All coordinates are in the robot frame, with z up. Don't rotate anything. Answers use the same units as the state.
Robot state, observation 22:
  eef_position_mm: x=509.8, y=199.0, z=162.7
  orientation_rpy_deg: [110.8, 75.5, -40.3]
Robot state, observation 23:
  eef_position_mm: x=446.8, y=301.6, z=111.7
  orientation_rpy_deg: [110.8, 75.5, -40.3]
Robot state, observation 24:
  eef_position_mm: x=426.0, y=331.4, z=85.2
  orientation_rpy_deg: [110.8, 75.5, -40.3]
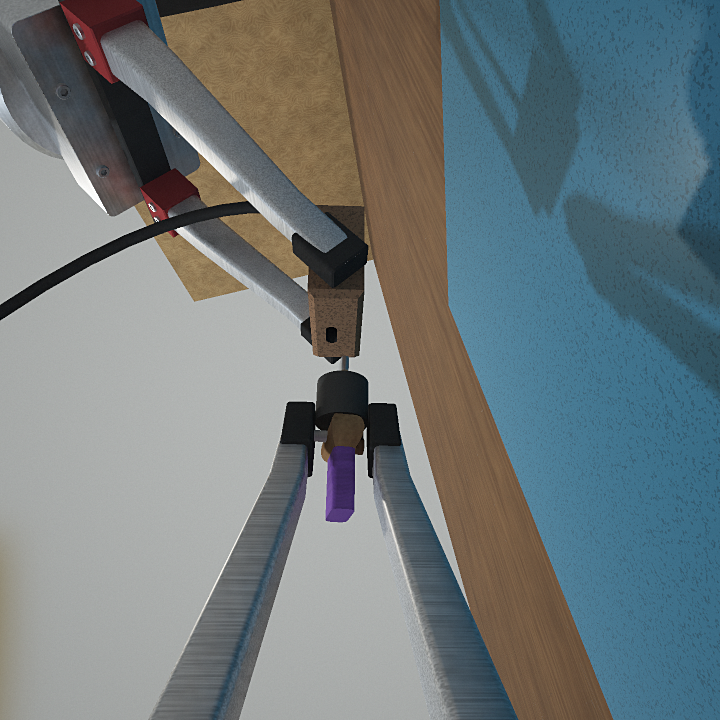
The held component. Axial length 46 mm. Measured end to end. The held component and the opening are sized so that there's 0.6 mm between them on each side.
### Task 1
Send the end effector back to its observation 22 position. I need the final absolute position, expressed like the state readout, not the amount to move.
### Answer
x=509.8, y=199.0, z=162.7
